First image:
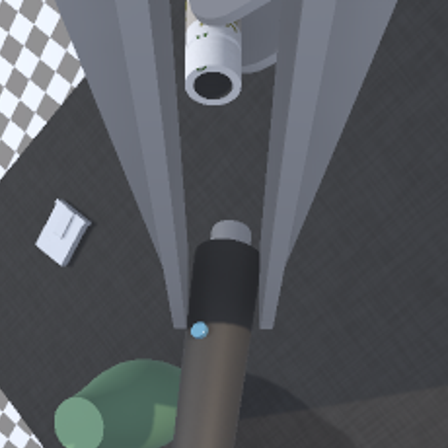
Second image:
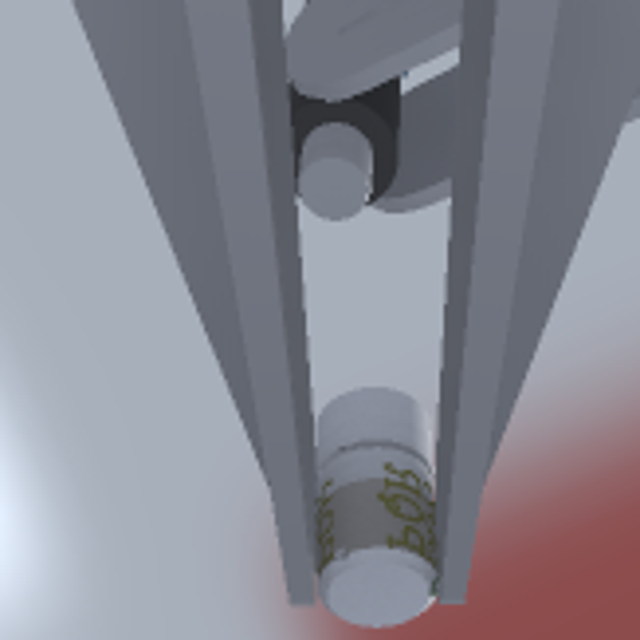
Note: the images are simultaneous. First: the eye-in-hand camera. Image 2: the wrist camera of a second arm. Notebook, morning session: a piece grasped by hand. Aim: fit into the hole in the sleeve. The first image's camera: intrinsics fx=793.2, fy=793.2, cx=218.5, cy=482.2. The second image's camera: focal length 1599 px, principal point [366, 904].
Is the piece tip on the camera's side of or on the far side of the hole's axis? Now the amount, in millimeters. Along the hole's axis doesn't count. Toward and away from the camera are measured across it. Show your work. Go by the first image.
The first image: leading end at [231, 231], hole at [213, 85]
The second image: leading end at [333, 189], hole at [373, 430]
Let g be the gap along the axis, d the offset away from the first image's camera, and s the offset to the right in the first image
s ≈ 4.7 mm
In the first image it looks 29.7 mm out along the axis: 0.77 g + 0.63 d - 0.01 s = 29.7
In the second image it looks 28.9 mm out along the axis: 0.72 g - 0.31 d + 0.62 s = 28.9
Solving: g = 37.0 mm, d = 2.0 mm
Answer: 2.0 mm to the far side

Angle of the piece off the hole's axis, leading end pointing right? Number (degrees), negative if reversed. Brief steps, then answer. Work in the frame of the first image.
Leading end at [231, 231]
50 mm back along its center line: [204, 437]
If it were straight, that would be at [230, 441]
The difference has a component of 26.5 px left
At about 4.66 px/mm, that's 26.5 / 4.66 = 5.7 mm
Its tail end leans asin(5.7 / 50) = 7° that way, so its leading end points right
Answer: 7

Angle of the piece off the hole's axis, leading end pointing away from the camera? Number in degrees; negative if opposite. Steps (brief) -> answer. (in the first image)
If it were straight, the piece would be seen about 60° from end-on
It's seen about 58° from end-on
Its tail end leans 60 - 58 = 2° towards the camera, so its leading end points away from the camera
Answer: 2

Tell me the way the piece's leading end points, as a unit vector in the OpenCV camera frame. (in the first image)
[0.12, -0.96, 0.25]

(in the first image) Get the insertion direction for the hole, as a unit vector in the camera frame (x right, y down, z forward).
[0.01, -0.98, 0.22]

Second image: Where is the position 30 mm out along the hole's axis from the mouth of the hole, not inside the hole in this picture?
[366, 248]

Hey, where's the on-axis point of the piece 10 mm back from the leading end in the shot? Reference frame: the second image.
[339, 142]

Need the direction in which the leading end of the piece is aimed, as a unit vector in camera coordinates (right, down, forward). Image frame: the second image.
[-0.06, 0.85, -0.53]

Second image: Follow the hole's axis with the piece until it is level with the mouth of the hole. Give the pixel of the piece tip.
[338, 410]

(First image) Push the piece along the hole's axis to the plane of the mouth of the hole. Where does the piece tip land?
[232, 92]

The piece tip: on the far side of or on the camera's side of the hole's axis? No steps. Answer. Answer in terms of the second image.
Camera's side

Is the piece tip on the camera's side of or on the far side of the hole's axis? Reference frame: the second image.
Camera's side
